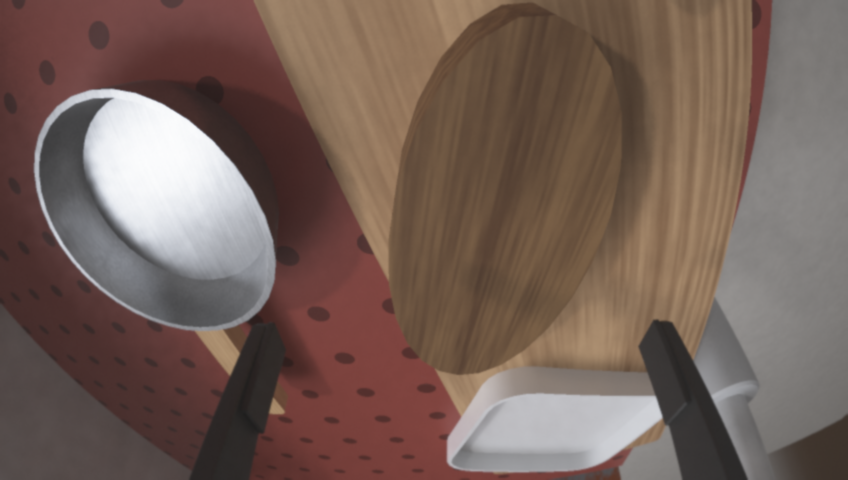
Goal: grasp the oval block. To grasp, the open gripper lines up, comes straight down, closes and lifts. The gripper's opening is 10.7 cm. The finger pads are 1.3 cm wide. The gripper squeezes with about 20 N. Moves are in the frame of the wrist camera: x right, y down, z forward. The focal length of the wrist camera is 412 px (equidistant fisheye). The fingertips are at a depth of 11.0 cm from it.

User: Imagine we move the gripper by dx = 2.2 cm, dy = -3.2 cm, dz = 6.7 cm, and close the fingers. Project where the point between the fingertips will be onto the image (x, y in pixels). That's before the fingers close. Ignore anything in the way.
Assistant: [502, 229]

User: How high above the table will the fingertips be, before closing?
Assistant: 2.0 cm

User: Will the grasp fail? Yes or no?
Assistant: No
